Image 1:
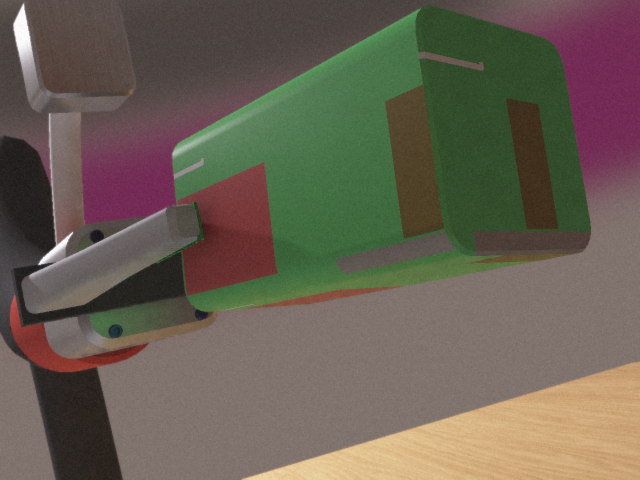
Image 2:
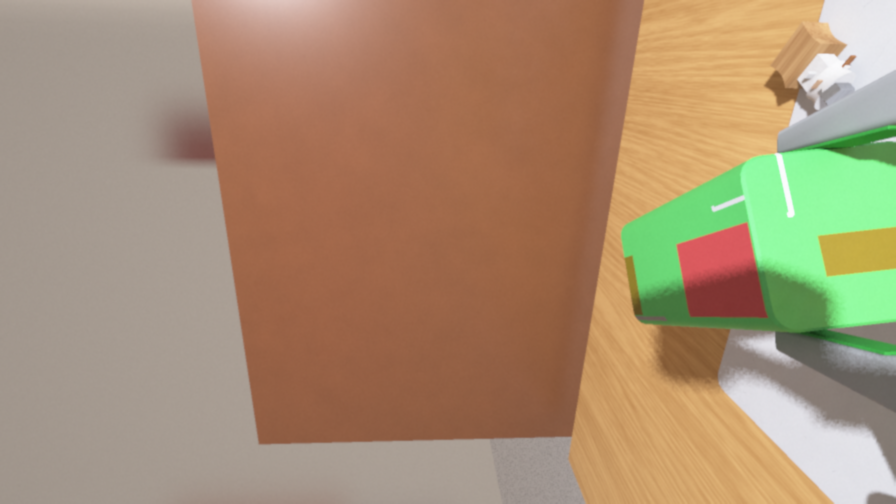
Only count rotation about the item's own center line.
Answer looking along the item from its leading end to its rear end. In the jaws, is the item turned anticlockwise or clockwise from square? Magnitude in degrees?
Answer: 6.3 degrees clockwise
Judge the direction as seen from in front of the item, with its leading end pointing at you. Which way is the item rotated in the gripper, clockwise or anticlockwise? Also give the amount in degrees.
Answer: 6.3 degrees clockwise
